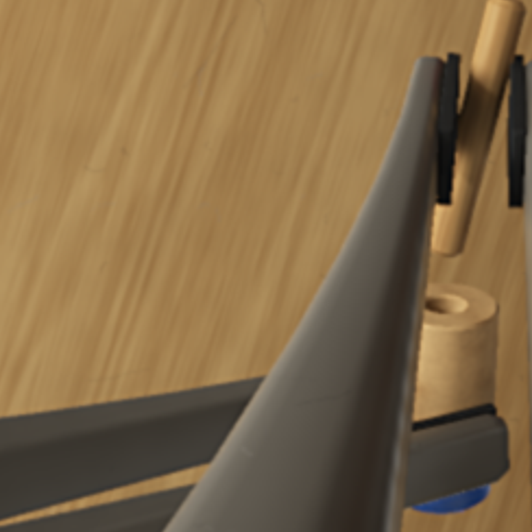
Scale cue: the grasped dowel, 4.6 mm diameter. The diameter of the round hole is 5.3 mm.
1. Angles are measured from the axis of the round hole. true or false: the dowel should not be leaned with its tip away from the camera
false
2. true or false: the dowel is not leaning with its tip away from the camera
true
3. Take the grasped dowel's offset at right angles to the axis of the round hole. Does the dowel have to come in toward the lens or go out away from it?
out
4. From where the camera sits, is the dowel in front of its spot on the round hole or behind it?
in front
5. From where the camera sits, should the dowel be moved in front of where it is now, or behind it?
behind
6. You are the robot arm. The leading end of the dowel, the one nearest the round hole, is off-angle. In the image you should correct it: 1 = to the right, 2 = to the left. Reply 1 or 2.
1
